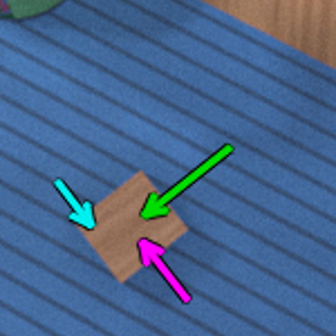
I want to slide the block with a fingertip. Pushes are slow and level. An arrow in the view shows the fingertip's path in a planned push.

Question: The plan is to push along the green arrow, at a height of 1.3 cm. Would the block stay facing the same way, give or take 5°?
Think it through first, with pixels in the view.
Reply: The push goes from (229, 148) to (145, 214).
In the view, it goes mostly left.
The center of mass is at (131, 227).
The push's line passes through the center of mass.
Pushing left, through the center of mass, slides it with almost no turn.
Answer: Yes
